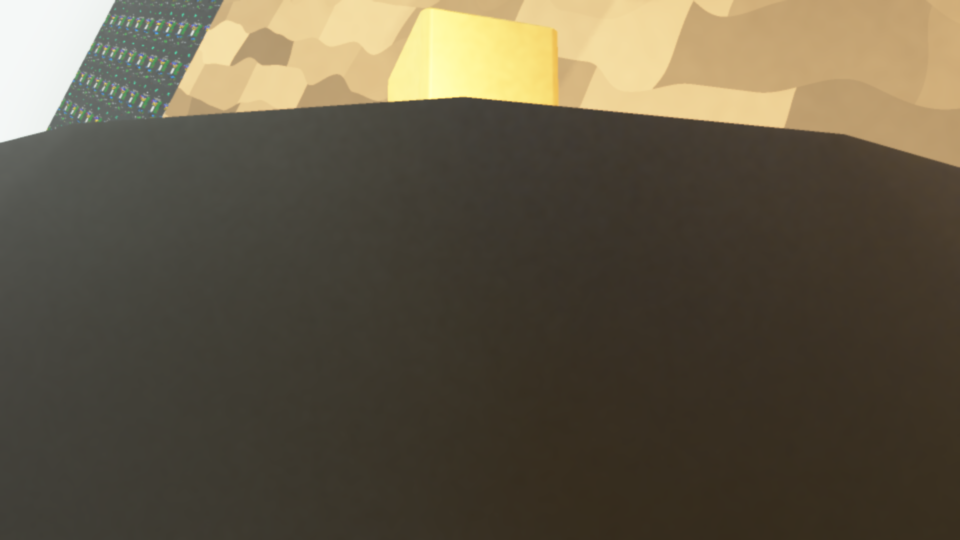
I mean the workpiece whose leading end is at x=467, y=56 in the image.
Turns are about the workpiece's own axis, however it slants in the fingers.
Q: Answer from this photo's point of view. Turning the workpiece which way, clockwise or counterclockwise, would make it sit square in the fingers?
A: counterclockwise
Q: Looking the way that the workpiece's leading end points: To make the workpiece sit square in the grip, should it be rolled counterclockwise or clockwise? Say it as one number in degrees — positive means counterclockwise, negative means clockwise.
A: 16.0
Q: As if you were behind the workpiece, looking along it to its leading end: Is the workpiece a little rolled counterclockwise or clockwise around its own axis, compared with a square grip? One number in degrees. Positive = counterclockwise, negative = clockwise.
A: -16.0
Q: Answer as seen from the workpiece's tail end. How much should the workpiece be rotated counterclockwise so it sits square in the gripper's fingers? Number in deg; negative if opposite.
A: 16.0
